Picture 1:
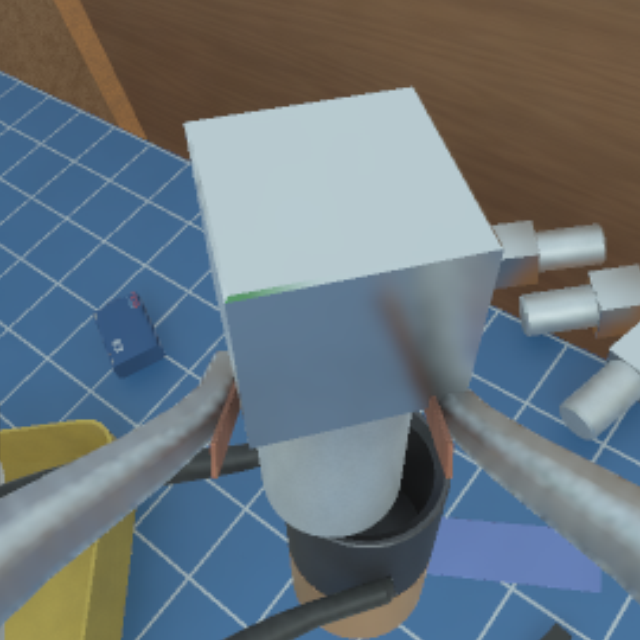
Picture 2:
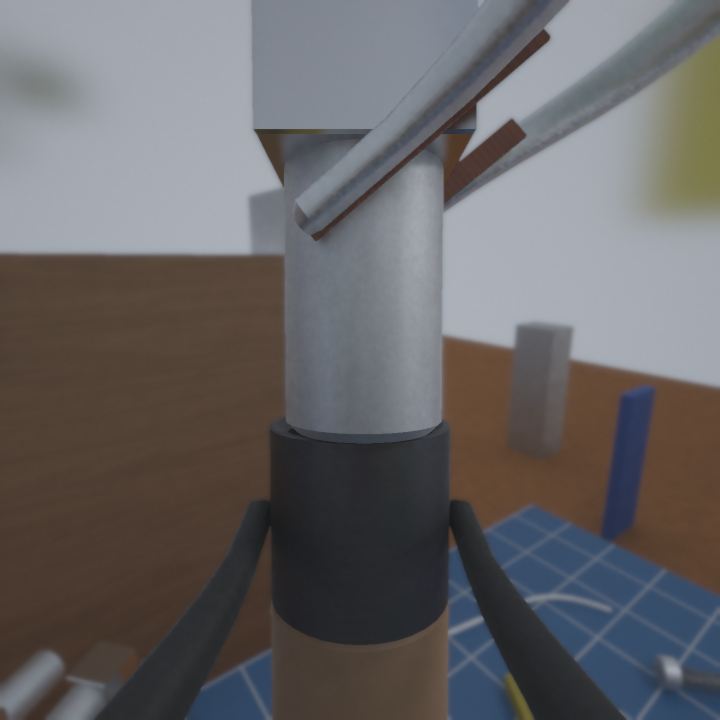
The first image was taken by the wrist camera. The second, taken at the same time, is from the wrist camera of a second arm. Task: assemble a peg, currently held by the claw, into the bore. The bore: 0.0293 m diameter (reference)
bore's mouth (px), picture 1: (365, 464)
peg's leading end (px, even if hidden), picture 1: (331, 475)
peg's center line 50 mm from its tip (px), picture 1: (331, 324)
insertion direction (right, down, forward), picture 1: [0.00, 0.61, 0.79]
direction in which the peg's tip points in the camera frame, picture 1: [0.00, 0.61, 0.79]
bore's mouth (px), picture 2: (360, 421)
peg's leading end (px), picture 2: (363, 428)
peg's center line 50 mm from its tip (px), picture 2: (363, 152)
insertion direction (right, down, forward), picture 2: [0.00, 1.00, 0.04]
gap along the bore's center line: 0.2 mm
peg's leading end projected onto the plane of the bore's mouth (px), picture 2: (363, 428)
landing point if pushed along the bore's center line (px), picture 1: (331, 475)
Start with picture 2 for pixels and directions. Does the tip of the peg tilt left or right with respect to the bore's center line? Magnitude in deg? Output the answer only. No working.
0°
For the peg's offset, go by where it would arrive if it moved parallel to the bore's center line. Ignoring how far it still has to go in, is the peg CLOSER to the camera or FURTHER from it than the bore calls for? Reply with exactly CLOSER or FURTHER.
CLOSER
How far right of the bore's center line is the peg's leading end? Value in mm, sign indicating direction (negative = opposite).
0.7
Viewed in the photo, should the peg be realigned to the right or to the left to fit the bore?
Left
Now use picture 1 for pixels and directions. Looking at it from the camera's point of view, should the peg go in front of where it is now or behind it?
behind
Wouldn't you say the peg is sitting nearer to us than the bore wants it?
Yes
